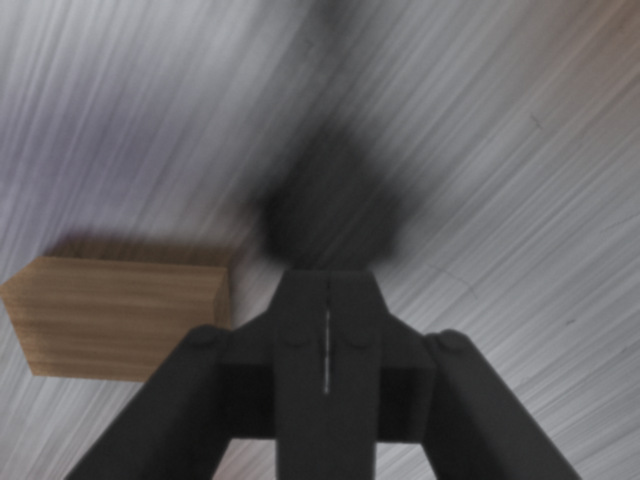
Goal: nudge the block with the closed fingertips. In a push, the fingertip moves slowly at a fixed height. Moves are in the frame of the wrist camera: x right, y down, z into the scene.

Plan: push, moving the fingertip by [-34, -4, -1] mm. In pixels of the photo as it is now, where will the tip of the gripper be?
[180, 286]

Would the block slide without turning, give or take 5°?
No

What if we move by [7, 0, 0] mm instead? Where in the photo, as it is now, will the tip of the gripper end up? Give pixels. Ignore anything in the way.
[358, 304]

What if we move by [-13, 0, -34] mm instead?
[241, 342]
